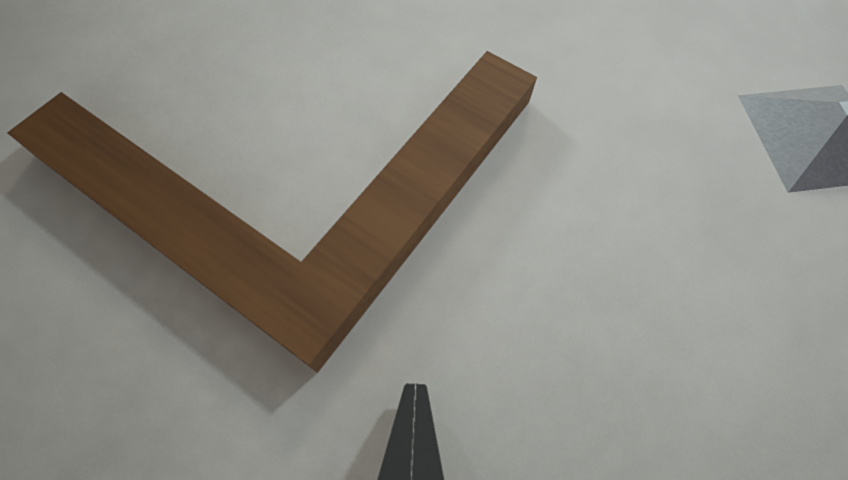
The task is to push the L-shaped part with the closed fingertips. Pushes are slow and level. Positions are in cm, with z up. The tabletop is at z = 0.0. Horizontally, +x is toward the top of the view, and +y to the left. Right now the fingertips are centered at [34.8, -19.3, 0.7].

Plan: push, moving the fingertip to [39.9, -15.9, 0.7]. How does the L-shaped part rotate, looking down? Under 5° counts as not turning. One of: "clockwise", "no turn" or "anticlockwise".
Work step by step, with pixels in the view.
The push goes from [415, 388] to [318, 237].
In the view, it goes mostly up.
The center of mass is at [294, 198].
The push's line passes through the center of mass.
Pushing up, through the center of mass, slides it with almost no turn.
Answer: no turn
